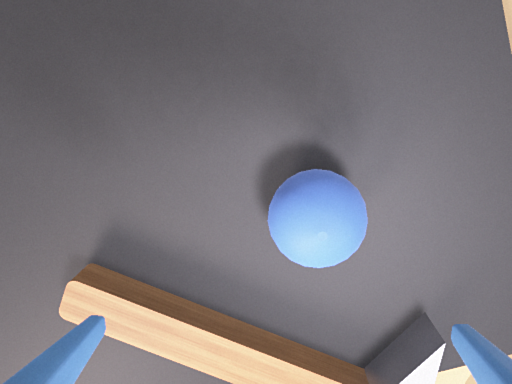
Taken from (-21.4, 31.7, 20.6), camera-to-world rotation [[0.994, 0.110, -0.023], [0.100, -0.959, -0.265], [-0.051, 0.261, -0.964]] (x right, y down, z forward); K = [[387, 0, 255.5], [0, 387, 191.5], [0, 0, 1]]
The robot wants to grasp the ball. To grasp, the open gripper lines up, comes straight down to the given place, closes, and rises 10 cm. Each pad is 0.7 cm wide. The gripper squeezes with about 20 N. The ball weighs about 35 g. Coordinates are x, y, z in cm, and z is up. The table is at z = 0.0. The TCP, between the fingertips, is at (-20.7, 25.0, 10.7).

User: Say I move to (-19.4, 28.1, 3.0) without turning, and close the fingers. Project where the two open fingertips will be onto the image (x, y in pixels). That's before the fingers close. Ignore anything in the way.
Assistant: (203, 171) and (423, 172)

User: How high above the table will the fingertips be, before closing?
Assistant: 3.0 cm

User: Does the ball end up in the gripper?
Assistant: No

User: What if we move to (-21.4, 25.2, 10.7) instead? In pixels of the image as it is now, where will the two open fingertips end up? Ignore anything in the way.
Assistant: (84, 315) and (431, 323)

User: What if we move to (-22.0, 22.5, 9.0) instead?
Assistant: (91, 350) and (376, 358)

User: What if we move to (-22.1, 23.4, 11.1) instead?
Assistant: (54, 372) and (395, 383)

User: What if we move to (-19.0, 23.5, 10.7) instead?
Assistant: (161, 371) and (499, 381)

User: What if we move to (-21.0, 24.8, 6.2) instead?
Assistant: (144, 263) and (394, 267)

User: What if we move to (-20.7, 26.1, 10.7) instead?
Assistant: (105, 290) and (460, 298)
